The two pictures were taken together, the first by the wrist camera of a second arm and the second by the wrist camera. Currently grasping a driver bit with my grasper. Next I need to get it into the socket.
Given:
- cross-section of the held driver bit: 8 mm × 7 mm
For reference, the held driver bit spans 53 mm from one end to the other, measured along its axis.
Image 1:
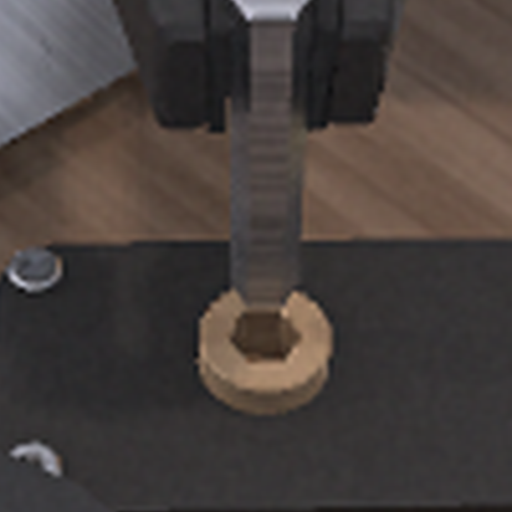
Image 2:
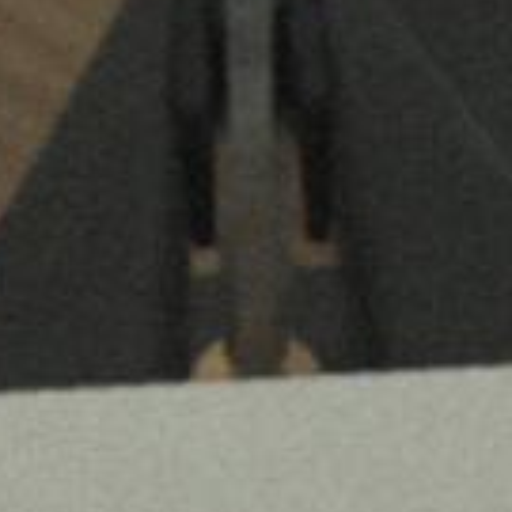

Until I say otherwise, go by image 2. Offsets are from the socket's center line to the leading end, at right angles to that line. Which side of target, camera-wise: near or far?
Near.
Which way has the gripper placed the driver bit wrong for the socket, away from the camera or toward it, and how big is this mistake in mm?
Toward the camera, 2 mm.
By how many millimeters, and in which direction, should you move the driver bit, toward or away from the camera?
2 mm away from the camera
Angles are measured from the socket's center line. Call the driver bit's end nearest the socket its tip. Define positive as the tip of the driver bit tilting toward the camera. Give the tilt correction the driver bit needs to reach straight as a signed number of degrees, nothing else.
-7
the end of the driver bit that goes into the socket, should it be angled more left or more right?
right
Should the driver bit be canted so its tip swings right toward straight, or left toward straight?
Right
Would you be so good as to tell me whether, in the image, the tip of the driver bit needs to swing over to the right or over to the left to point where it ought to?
It needs to swing 3° over to the right.
